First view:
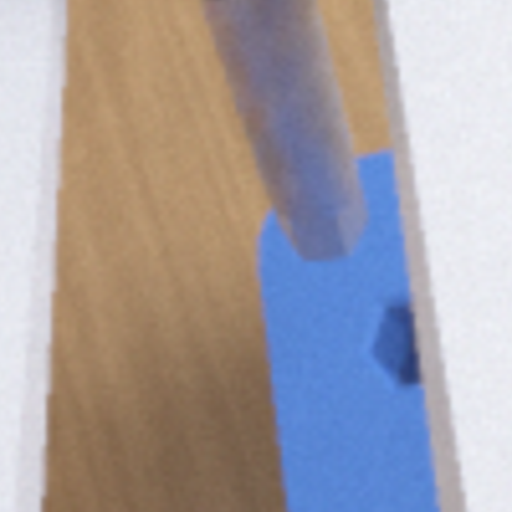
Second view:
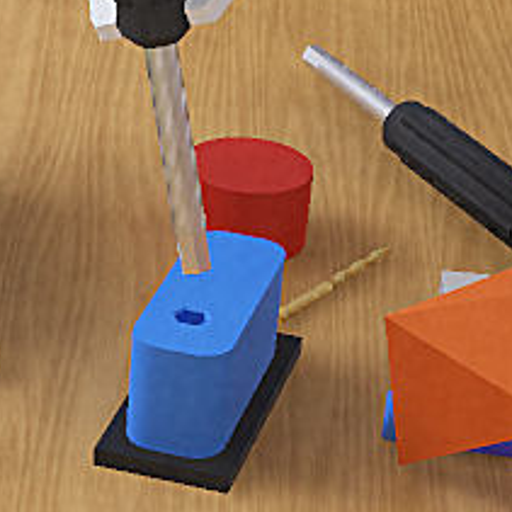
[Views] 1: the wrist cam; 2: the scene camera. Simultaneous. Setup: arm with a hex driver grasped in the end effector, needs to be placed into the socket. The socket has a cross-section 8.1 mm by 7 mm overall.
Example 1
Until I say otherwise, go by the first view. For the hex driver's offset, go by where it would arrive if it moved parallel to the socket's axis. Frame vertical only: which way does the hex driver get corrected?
Toward the bottom

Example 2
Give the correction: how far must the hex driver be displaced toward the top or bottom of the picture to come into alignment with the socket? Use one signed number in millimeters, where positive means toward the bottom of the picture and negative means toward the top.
+5.7 mm

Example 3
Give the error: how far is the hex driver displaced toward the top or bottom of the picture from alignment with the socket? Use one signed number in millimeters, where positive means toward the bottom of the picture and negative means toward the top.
-5.7 mm

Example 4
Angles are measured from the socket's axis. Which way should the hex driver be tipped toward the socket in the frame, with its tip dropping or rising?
rising

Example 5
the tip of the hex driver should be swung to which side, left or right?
right

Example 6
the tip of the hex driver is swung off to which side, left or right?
left

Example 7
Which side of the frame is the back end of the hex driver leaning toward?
Right

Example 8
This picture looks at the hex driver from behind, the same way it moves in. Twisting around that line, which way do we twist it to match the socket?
Counterclockwise.

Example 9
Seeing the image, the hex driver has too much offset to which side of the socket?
The left
